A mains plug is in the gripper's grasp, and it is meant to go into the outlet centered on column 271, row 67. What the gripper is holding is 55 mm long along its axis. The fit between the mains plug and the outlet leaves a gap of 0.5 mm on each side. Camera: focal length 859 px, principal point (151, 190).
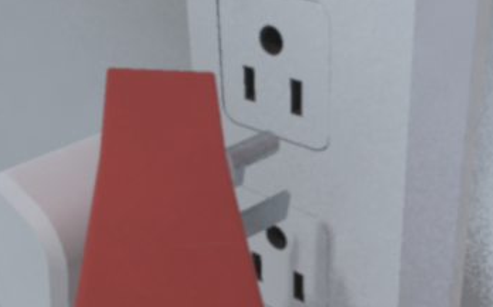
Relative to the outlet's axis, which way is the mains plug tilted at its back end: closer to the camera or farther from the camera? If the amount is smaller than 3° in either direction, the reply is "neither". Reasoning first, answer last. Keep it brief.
If it were straight, the mains plug would be seen about 49° from end-on
It's seen about 53° from end-on
Its back end leans 53 - 49 = 4° farther from the camera, so its leading end points closer to the camera
=> farther
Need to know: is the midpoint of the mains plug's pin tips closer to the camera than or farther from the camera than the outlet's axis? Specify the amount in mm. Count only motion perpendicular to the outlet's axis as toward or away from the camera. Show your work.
Leading end at (268, 165), outlet at (271, 67)
Gap along the axis ≈ 15.9 mm
Pushed straight in, it lands at (319, 136)
Its miss has a component of 10.5 px closer to the camera
Scale that way ≈ 3.52 px/mm
Offset = 10.5 / 3.52 = 3.0 mm
=> closer, 3.0 mm
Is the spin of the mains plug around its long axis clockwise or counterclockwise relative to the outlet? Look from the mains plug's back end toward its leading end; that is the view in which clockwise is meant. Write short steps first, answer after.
Across its leading end, its midline runs from (244, 147) to (294, 185)
Matched to the outlet, that would run from (243, 154) to (294, 177)
So it's rolled about 13° clockwise
=> clockwise
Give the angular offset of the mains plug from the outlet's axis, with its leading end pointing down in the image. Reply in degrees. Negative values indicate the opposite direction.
4
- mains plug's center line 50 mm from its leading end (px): (46, 269)
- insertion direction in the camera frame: [0.73, -0.39, 0.56]
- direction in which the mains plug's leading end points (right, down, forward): [0.80, -0.36, 0.49]
